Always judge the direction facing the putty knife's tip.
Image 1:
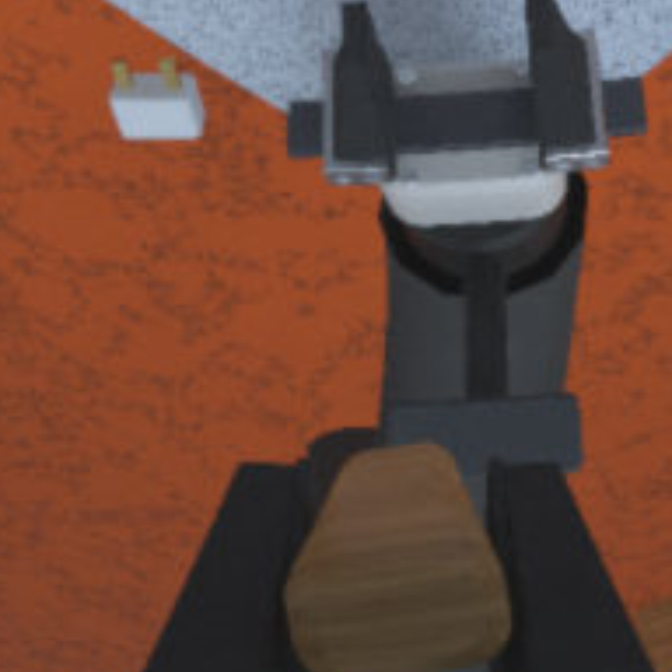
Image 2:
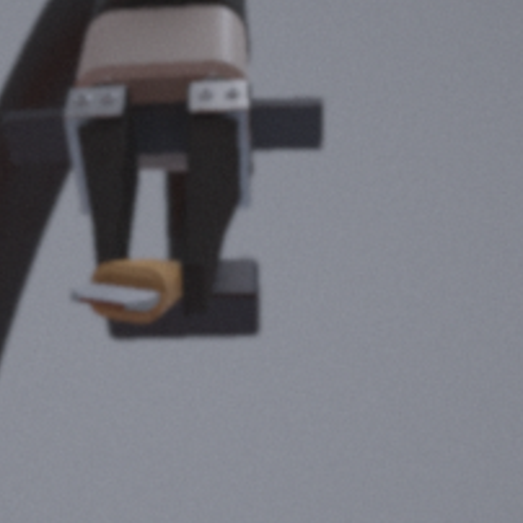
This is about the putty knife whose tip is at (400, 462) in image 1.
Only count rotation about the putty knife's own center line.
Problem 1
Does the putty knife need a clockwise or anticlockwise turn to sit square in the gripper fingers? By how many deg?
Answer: anticlockwise, 10°

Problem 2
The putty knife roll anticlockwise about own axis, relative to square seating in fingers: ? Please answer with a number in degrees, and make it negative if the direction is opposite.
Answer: -10
